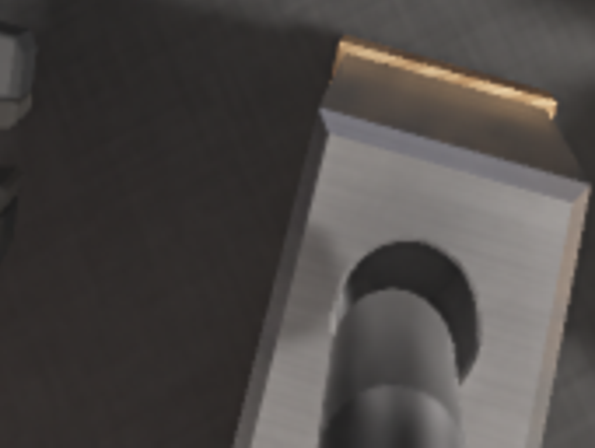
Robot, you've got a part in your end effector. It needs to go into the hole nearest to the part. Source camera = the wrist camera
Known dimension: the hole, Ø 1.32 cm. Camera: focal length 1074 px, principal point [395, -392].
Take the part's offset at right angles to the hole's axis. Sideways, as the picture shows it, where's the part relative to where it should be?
Too far left
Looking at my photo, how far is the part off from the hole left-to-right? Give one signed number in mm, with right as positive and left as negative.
-1.2 mm
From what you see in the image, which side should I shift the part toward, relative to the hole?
The right
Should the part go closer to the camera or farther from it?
Farther
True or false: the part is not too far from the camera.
True
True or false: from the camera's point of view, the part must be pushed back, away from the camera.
True
